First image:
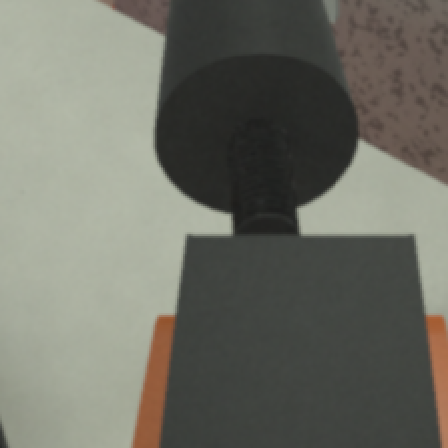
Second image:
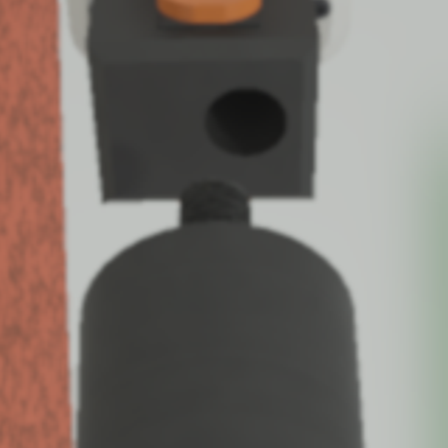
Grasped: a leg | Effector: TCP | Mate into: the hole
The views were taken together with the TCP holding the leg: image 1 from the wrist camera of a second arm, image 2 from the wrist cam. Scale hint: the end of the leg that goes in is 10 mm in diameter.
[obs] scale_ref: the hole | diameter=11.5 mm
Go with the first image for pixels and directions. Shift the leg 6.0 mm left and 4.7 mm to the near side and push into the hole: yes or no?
No. That move goes the wrong way. Swing the leg's tail end 5.4 degrees right, pivoting on its tip. Shift the leg 6.0 mm right and 4.7 mm to the near side. Then push it straight in.
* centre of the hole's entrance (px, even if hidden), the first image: x=310, y=278
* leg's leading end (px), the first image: x=266, y=240
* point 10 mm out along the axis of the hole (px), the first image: x=309, y=225
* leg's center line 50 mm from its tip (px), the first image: x=249, y=54
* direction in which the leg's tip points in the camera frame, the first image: [0.09, 0.64, -0.76]
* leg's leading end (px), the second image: x=214, y=203
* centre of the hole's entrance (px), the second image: x=245, y=122
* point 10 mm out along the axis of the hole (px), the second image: x=248, y=159
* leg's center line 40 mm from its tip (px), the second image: x=219, y=427
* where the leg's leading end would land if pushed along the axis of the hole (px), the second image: x=213, y=158
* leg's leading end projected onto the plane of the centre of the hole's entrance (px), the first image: x=264, y=301
